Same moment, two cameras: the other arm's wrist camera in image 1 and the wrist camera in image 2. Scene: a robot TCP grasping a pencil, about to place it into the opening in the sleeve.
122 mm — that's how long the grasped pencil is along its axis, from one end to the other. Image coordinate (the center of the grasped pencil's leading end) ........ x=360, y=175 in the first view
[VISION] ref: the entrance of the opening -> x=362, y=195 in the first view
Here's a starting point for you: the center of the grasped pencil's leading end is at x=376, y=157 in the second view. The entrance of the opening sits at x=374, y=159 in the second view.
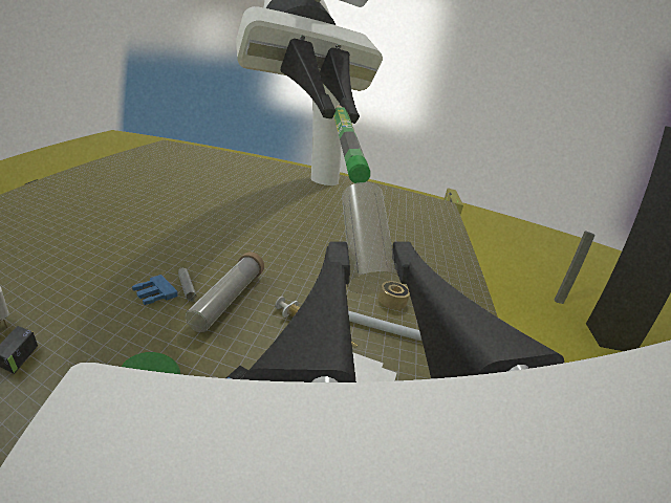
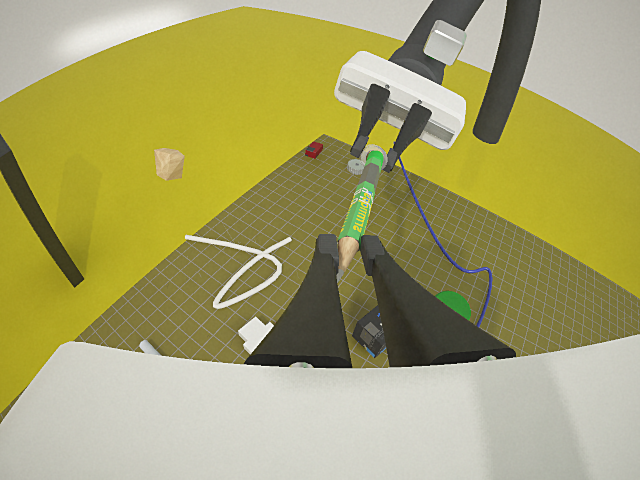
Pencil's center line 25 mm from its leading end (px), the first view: x=353, y=154
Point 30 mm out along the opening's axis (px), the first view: x=355, y=147
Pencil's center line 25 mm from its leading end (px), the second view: x=371, y=172
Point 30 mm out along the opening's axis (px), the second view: x=376, y=160
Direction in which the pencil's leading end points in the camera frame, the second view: [0.26, -0.55, 0.79]
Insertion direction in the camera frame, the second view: [0.12, -0.23, 0.97]
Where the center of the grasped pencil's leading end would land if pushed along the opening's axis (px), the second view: x=375, y=156
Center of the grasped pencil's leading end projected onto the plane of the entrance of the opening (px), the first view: x=362, y=192
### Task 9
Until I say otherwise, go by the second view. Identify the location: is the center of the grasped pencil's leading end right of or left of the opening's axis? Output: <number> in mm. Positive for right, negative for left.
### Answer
1
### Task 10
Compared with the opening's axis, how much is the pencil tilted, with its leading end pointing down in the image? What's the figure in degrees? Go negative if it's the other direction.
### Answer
-21
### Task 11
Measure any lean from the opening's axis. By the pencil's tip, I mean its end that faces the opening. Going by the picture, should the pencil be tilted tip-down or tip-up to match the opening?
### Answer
tip-down
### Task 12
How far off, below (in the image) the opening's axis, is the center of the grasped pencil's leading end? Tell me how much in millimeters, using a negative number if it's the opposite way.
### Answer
-2
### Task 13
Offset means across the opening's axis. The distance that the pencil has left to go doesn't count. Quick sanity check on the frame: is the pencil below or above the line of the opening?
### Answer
Above
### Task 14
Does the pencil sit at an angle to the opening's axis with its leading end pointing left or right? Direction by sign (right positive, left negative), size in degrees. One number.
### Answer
9
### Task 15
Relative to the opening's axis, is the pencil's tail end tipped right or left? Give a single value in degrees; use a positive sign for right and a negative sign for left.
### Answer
-9
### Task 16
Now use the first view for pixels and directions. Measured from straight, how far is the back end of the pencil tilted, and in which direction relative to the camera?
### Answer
22°, away from the camera
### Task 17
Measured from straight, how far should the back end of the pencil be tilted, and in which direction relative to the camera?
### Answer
22°, toward the camera
